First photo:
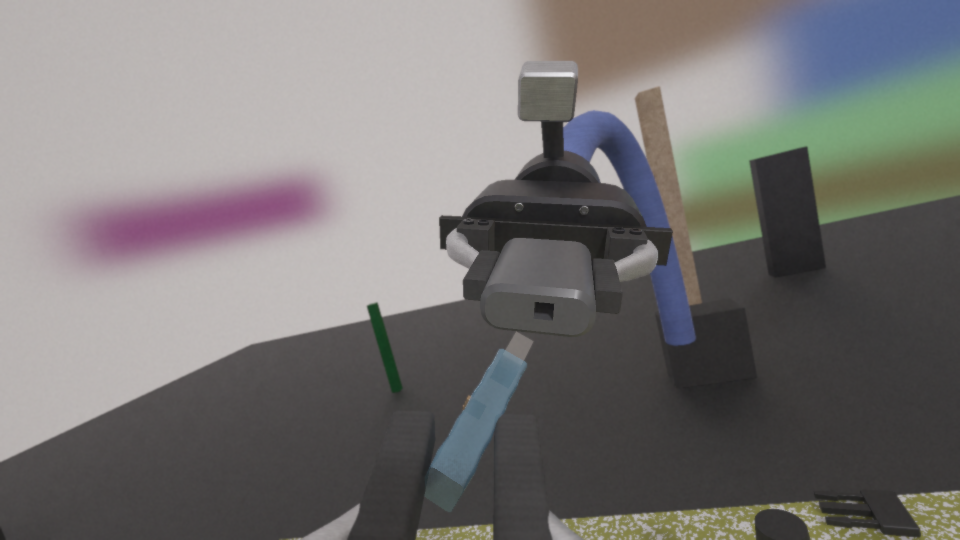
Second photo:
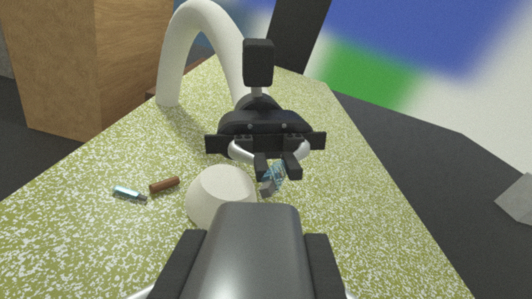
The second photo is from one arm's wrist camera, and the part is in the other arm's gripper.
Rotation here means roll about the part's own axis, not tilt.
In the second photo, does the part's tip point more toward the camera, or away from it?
Toward
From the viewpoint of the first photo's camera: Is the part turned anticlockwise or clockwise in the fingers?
Clockwise
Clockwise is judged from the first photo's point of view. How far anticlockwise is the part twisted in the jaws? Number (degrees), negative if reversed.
-19
